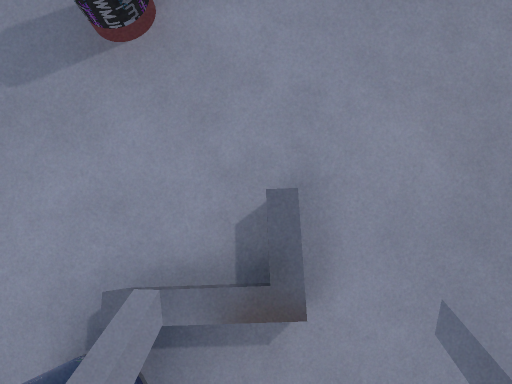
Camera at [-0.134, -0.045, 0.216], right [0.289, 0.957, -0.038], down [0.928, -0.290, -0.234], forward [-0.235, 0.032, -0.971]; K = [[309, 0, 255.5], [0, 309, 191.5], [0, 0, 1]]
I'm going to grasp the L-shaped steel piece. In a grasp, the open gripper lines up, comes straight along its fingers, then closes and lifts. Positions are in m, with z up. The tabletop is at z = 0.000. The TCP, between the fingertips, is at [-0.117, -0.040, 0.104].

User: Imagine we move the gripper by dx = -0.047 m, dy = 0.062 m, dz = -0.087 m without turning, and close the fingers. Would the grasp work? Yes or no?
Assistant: No

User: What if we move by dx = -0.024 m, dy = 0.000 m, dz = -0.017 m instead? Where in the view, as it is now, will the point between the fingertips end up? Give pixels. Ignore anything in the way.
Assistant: [275, 245]

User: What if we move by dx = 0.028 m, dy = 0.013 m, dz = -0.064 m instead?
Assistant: [327, 340]
